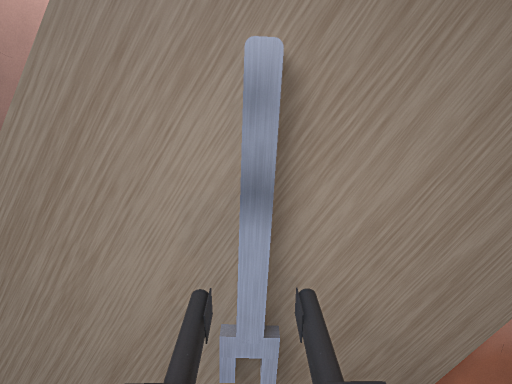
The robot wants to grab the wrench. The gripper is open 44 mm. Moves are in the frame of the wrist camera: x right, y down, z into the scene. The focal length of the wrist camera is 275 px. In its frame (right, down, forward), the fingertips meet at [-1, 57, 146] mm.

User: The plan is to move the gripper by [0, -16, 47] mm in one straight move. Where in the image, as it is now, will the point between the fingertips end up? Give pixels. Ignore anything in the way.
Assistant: [253, 251]

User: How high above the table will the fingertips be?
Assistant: -19 mm

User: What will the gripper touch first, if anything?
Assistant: The table

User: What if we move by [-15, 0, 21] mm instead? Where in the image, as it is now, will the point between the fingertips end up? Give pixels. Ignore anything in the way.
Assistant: [229, 287]

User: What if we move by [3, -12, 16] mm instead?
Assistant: [259, 270]

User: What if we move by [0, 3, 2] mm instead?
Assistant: [253, 304]

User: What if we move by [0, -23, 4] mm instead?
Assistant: [253, 256]
